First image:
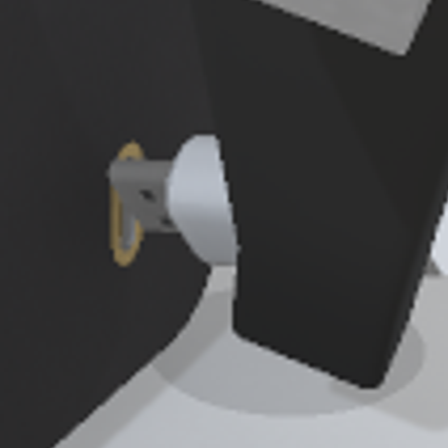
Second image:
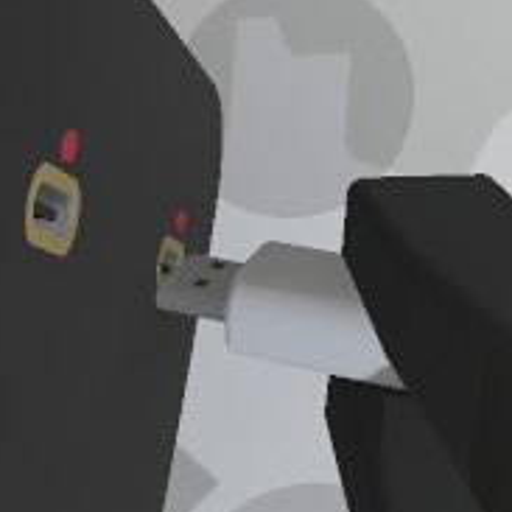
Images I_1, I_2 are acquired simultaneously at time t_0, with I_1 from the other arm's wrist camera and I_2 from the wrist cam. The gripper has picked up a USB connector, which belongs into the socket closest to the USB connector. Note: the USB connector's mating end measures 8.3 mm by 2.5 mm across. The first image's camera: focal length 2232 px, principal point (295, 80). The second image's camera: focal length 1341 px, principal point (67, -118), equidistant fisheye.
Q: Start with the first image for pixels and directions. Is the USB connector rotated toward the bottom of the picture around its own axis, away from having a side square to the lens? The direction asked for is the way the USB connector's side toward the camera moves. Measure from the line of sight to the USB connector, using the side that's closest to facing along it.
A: No
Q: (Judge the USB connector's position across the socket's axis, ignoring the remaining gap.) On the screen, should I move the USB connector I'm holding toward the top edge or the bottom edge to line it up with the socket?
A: bottom
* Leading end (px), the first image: (129, 193)
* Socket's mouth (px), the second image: (170, 267)
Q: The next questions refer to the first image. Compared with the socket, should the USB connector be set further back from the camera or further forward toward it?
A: Further back
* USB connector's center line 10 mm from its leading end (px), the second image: (281, 301)
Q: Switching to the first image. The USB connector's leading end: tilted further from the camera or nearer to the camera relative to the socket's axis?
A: Further
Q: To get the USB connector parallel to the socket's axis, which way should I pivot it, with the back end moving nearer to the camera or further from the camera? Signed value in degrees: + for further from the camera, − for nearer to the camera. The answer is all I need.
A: +8
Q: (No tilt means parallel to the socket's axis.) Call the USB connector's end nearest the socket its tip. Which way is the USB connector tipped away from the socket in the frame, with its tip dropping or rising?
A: dropping
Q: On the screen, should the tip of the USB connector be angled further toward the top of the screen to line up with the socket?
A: Yes
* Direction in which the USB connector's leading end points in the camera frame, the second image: [-0.87, -0.08, 0.48]
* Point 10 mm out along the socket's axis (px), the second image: (281, 283)
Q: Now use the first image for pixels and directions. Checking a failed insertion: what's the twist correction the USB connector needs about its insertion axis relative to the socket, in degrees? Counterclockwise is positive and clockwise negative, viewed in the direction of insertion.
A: -32°
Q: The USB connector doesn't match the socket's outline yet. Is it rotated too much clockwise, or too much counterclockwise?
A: It's rotated too much counterclockwise.
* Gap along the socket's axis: 0.8 mm
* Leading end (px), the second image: (174, 279)
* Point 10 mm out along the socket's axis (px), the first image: (233, 227)
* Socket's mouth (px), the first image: (127, 204)
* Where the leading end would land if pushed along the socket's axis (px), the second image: (165, 278)
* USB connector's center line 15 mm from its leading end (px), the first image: (284, 206)
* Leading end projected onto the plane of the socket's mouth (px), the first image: (121, 192)
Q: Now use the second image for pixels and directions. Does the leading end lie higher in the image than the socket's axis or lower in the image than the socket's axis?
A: Lower
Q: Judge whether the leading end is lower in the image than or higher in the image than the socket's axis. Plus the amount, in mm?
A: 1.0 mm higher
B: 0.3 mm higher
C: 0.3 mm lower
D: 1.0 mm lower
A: D
